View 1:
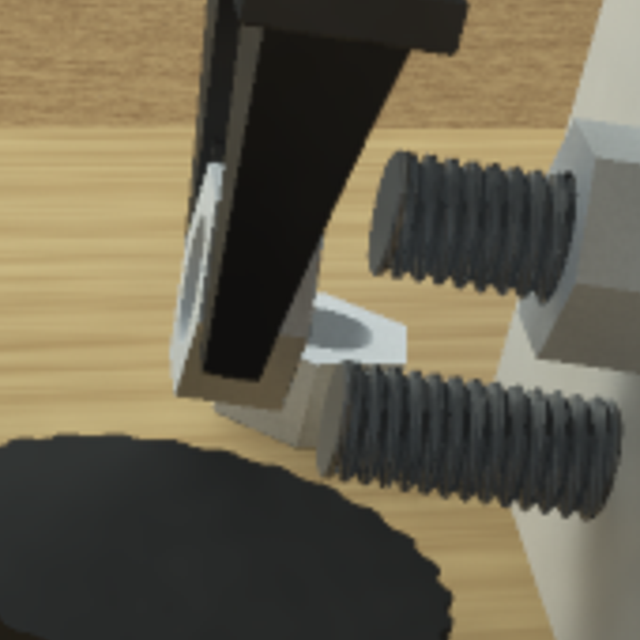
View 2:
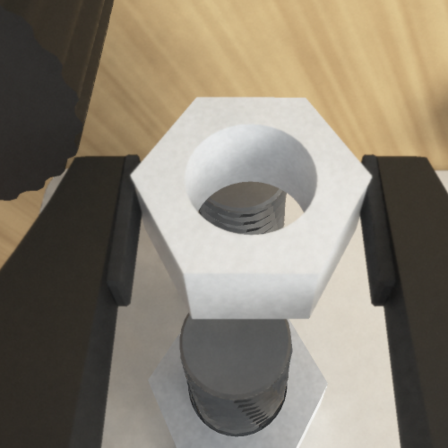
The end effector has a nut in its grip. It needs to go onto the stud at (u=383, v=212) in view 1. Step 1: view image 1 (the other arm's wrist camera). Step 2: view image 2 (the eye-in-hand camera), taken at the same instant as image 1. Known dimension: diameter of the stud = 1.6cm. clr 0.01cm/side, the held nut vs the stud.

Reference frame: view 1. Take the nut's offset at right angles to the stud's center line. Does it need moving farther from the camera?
No.

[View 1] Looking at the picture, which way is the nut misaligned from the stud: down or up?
Down

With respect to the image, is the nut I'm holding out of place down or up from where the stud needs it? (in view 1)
down
